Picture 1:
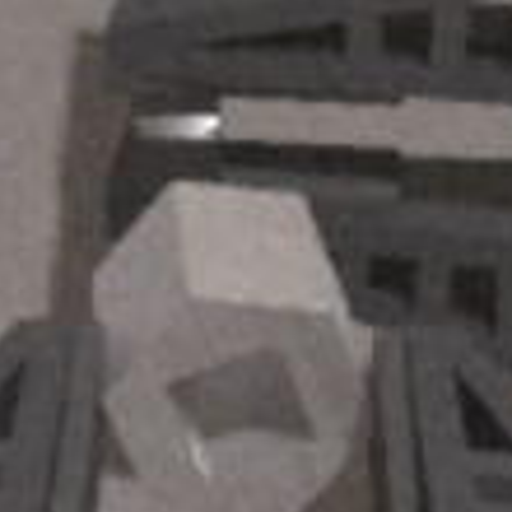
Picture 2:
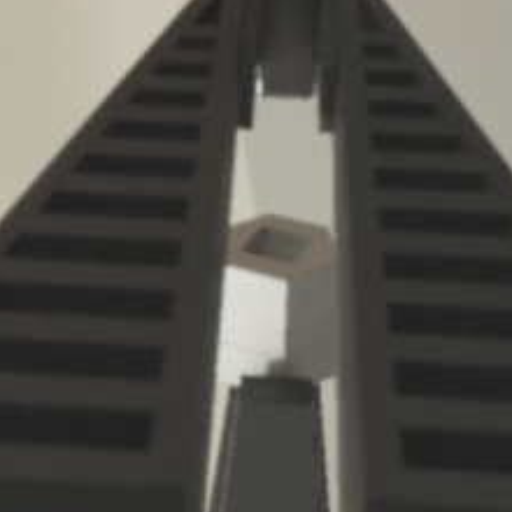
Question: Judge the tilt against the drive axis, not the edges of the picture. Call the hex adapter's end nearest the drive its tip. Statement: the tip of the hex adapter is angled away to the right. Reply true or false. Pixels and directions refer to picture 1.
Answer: false
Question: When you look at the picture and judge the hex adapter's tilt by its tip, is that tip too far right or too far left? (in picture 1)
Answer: The tip is too far left.
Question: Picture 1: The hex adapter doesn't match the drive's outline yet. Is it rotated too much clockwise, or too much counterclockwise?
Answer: It's rotated too much counterclockwise.
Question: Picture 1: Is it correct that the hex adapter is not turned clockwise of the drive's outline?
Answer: Yes
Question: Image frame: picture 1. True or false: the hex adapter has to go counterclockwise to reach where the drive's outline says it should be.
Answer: False.
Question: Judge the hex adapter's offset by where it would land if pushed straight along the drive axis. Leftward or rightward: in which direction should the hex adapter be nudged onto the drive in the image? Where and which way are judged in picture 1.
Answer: Leftward
